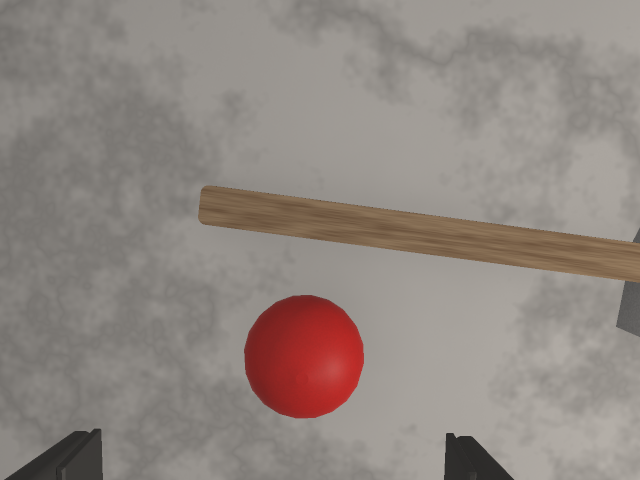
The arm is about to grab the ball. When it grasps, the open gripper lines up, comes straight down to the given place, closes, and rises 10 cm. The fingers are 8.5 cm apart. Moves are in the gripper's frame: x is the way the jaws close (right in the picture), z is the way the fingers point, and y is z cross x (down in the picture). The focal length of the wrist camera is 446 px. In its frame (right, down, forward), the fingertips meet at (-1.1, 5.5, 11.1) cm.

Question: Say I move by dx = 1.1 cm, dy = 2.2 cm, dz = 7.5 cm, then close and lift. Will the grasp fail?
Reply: Yes.
